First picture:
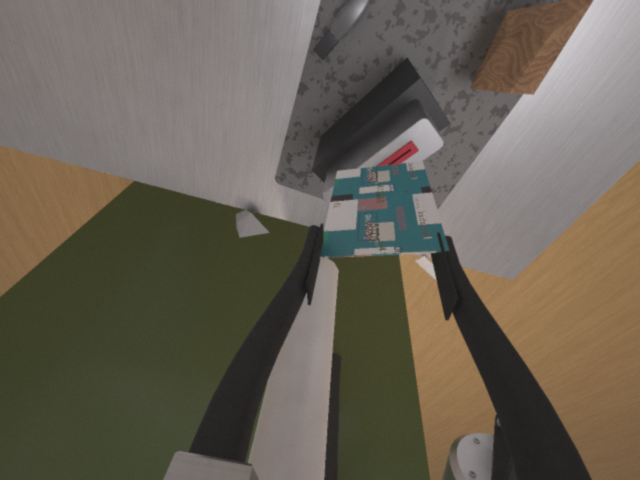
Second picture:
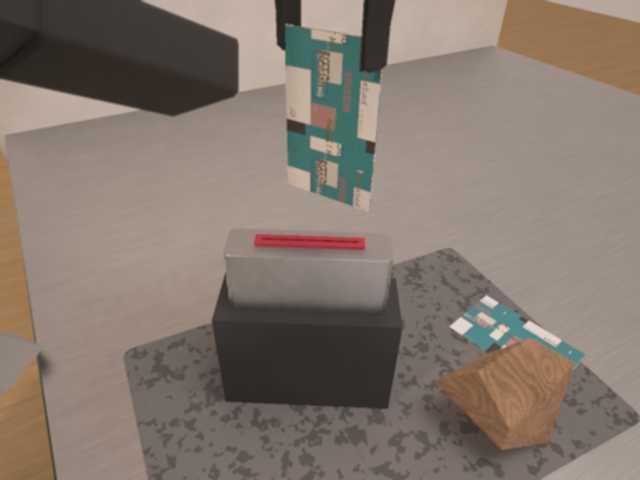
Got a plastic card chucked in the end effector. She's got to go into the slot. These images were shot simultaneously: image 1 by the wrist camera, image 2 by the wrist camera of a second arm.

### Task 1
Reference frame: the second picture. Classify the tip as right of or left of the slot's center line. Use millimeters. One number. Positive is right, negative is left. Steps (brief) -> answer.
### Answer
Tip at [327, 197], slot at [309, 240]
Gap along the axis ≈ 20.7 mm
Pushed straight in, it lands at [326, 227]
Its miss has a component of 16.2 px right
Scale that way ≈ 1.75 px/mm
Offset = 16.2 / 1.75 = 9.3 mm
Final answer: 9.3
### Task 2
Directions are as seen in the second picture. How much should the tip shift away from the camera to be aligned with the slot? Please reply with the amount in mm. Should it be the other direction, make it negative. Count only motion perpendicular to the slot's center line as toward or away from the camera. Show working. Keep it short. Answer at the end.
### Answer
The second picture: tip at [327, 197], slot at [309, 240]
The first picture: tip at [378, 166], slot at [378, 173]
Let g be the gap along the axis, d the offset away from the second picture's camera, and s the offset to the right in the second picture
s ≈ 9.2 mm
In the second picture it looks 24.0 mm out along the axis: 0.79 g + 0.61 d - 0.01 s = 24.0
In the first picture it looks -4.0 mm out along the axis: 0.47 g - 0.73 d - 0.49 s = -4.0
Solving: g = 20.7 mm, d = 12.6 mm
Final answer: -12.6
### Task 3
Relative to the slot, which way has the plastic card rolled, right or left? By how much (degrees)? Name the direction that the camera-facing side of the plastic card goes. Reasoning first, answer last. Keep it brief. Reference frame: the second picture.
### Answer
Across its tip, its midline runs from [290, 184] to [367, 211]
Matched to the slot, that would run from [281, 195] to [373, 198]
So it's rolled about 33° left
Final answer: 33° left
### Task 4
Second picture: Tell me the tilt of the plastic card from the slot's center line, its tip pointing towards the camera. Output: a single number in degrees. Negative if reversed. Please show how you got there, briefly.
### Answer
If it were straight, the plastic card would be seen about 58° from end-on
It's seen about 61° from end-on
Its rear end leans 61 - 58 = 3° away from the camera, so its tip points towards the camera
Final answer: 3
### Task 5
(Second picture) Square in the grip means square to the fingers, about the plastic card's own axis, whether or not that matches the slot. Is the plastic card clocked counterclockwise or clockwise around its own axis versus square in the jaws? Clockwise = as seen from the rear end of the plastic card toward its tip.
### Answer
Counterclockwise
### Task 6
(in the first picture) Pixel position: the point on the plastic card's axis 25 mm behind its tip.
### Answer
[378, 185]
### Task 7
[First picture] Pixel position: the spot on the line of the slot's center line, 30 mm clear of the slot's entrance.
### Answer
[379, 195]
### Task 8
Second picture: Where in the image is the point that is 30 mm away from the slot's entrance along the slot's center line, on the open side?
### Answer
[310, 194]
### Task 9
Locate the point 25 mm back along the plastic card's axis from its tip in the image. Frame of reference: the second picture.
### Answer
[328, 155]
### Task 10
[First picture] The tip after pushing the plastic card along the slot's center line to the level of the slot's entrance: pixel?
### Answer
[377, 152]
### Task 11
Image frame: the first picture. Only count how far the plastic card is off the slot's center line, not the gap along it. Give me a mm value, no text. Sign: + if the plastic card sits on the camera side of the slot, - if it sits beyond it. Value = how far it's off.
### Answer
15.7
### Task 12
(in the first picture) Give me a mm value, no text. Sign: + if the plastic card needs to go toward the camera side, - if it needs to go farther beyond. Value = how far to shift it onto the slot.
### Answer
-15.7
